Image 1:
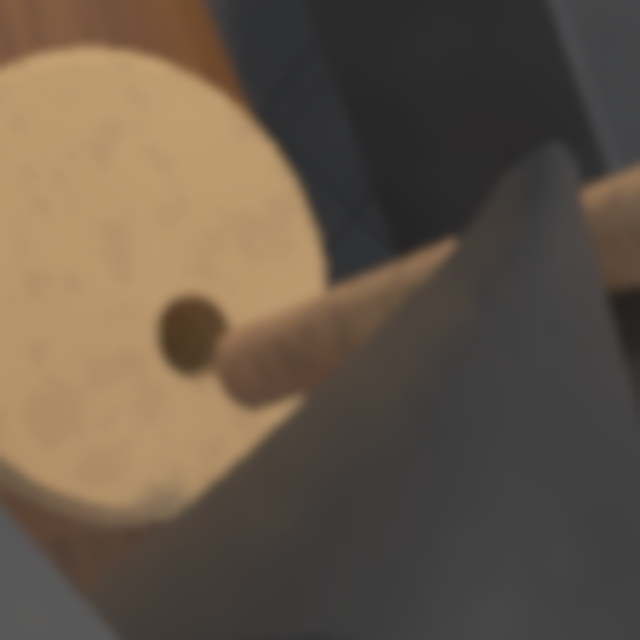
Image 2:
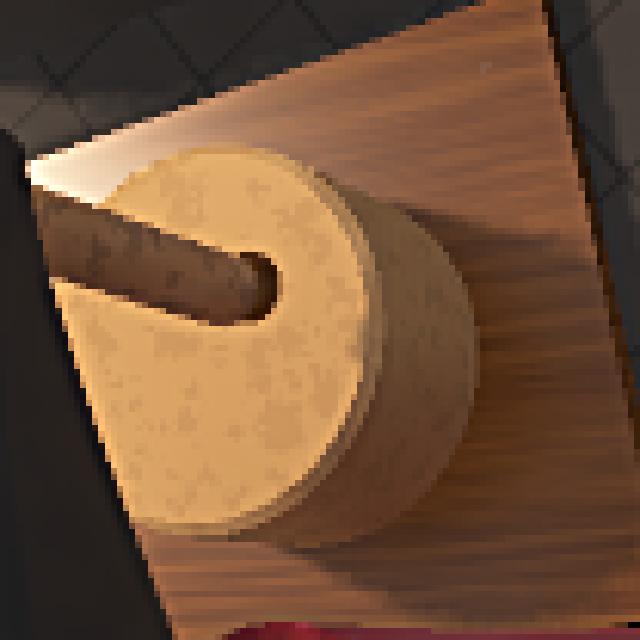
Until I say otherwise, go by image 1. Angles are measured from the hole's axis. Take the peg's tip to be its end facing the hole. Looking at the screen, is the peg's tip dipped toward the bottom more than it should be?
Yes

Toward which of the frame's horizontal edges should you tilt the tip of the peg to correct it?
Toward the top edge

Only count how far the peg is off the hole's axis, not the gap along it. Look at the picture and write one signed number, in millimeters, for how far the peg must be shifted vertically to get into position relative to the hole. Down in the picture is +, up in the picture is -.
-4.5 mm

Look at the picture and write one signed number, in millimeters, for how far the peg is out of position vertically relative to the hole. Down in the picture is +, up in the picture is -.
+4.5 mm

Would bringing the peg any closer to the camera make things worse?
Yes

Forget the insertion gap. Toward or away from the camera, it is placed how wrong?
Too much toward the camera
